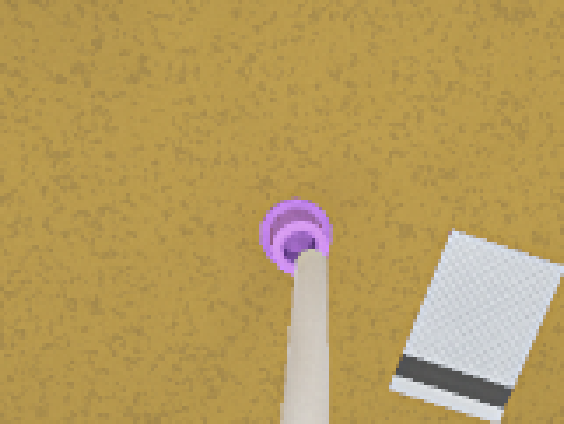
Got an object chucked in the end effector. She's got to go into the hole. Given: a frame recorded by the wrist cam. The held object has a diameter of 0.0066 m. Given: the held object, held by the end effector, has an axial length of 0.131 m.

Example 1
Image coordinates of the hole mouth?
[300, 248]
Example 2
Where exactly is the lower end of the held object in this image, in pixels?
[311, 264]
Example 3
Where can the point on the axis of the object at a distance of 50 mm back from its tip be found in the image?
[308, 348]
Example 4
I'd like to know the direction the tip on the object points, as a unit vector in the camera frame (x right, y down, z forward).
[0.10, -0.27, 0.96]
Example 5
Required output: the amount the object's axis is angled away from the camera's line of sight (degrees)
16.1°
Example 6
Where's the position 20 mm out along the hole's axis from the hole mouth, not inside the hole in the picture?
[308, 273]
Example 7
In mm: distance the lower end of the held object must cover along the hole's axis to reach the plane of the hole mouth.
Hard to tell from this far: about 24 to 52 mm. A closer look would settle it.
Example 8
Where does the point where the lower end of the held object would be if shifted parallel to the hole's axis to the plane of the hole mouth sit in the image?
[300, 231]
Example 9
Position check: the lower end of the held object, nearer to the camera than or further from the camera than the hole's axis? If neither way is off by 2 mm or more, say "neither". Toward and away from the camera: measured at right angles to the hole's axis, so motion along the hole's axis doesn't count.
nearer
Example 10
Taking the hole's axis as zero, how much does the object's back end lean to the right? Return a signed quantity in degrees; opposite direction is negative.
-5.7
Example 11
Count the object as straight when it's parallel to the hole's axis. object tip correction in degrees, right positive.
-5.7
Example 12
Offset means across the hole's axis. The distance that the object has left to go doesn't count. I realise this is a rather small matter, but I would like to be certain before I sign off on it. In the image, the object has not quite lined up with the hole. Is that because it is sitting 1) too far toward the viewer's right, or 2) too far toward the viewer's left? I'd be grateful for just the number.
1
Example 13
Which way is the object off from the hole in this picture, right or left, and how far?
Right, 1.3 mm
